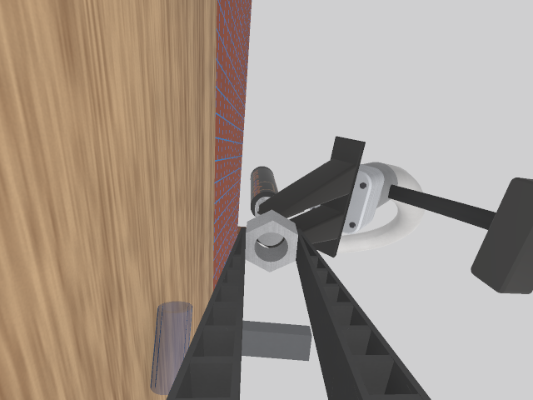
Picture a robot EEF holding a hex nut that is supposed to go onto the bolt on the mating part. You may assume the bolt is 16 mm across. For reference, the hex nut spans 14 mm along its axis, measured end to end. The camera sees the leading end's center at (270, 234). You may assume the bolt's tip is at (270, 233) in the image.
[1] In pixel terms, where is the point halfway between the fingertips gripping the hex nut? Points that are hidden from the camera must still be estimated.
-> (270, 239)

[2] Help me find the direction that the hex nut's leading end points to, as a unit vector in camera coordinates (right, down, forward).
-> [-0.02, -0.36, 0.93]

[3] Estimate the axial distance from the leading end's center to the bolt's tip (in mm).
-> 0.7

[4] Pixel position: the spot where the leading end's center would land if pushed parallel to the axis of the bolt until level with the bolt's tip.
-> (270, 233)

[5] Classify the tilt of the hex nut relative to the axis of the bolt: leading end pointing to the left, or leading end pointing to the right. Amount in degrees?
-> 2 degrees right
